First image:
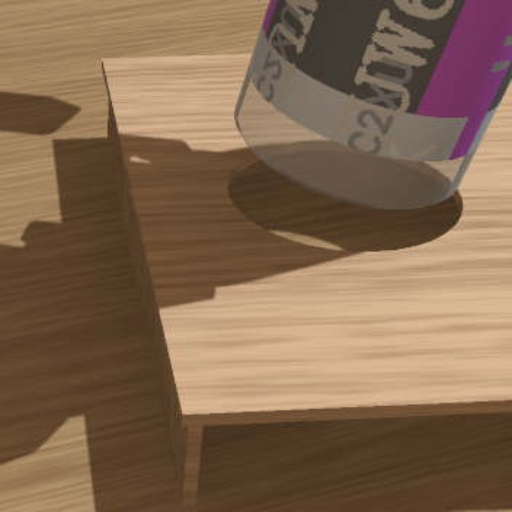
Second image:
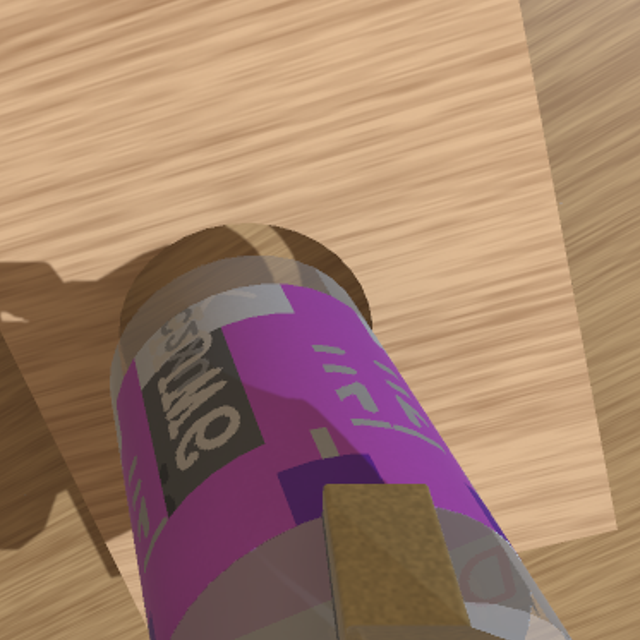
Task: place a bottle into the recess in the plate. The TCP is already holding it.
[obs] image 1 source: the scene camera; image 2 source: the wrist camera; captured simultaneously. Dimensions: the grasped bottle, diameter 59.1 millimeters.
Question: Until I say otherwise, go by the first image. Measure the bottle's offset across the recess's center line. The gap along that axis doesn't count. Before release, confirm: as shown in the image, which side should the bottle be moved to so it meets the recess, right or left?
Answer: Right
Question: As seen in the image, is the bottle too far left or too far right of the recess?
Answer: Too far left
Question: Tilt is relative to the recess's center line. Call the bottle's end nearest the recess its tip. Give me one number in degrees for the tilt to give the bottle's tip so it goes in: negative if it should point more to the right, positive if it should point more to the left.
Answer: -12°
